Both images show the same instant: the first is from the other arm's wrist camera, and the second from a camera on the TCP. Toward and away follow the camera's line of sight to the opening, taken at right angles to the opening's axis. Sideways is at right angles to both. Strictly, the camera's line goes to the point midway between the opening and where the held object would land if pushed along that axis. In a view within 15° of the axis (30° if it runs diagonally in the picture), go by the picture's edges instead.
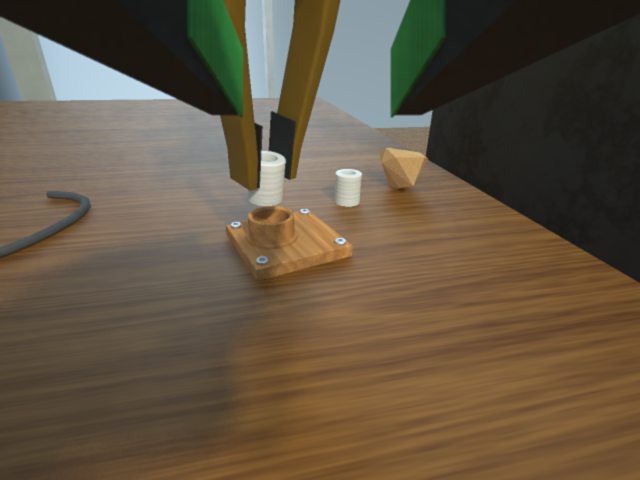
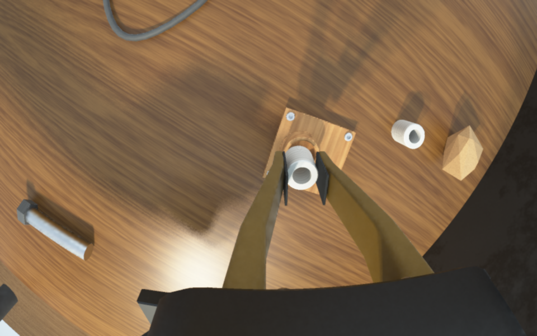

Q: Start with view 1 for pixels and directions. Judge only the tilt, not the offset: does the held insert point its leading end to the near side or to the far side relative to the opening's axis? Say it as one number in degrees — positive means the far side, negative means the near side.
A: 6
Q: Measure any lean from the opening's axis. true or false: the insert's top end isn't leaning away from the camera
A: true
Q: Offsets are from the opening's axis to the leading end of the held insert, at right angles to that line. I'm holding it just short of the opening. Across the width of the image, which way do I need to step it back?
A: To the right.
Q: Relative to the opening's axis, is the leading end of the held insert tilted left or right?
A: Left
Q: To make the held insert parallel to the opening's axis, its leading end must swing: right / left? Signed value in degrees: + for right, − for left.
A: 5
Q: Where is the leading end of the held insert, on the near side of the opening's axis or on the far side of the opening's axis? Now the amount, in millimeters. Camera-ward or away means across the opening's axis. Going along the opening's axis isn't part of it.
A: 2.5 mm to the near side
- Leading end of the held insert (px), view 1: (264, 197)
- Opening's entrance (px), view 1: (271, 214)
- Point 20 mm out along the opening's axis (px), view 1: (269, 183)
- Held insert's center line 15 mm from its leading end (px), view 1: (265, 173)
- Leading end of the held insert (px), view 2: (297, 159)
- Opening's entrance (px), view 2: (301, 155)
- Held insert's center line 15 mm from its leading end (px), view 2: (300, 168)
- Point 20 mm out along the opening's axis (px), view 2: (305, 162)
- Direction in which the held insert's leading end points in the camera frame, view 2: [0.00, -0.44, 0.90]
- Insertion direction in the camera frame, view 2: [0.01, -0.30, 0.95]
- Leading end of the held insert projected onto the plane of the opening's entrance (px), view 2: (296, 155)
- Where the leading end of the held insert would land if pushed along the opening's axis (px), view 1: (265, 216)
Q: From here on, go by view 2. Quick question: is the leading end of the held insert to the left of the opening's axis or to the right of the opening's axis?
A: Left
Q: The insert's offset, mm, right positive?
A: -3.8 mm
